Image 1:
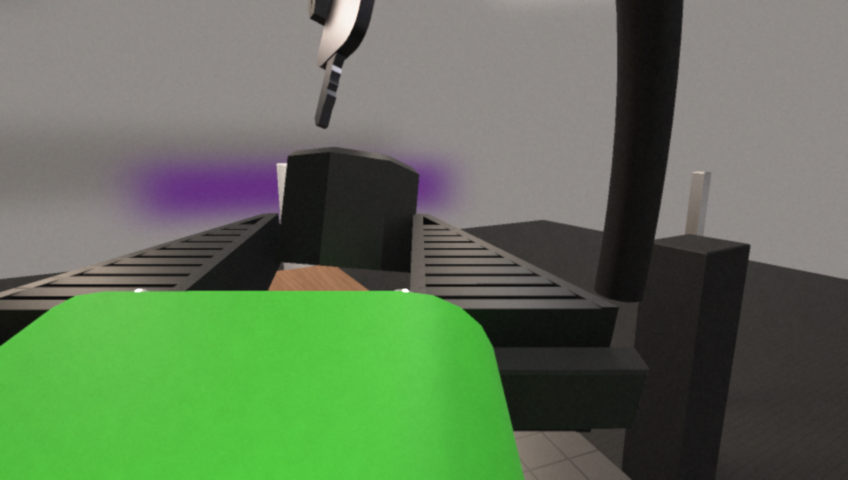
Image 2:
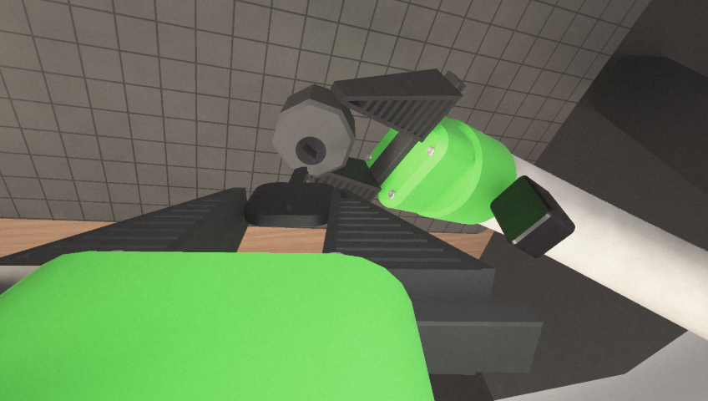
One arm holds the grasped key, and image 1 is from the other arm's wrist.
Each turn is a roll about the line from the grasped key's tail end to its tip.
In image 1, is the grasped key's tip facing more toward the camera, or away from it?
toward
